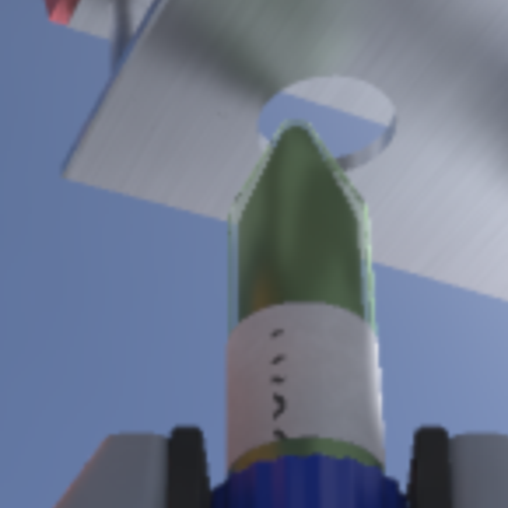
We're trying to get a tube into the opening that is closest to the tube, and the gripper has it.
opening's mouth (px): (326, 126)
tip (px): (295, 130)
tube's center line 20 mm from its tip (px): (300, 302)
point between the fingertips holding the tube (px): (308, 479)
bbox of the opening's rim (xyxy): [256, 76, 396, 174]
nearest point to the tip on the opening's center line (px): (328, 139)
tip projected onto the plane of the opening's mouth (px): (294, 117)

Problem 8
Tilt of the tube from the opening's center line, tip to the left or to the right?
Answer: right

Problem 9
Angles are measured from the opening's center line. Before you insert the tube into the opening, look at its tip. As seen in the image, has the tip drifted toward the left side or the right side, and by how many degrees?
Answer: The right side, 3 degrees

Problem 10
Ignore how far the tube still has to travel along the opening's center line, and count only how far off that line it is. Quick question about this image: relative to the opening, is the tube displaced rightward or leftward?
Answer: It's displaced leftward.

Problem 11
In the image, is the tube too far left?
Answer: Yes

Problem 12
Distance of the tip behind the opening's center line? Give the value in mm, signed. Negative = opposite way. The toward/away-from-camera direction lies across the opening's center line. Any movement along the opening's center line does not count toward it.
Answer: -2
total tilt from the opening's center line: 3°
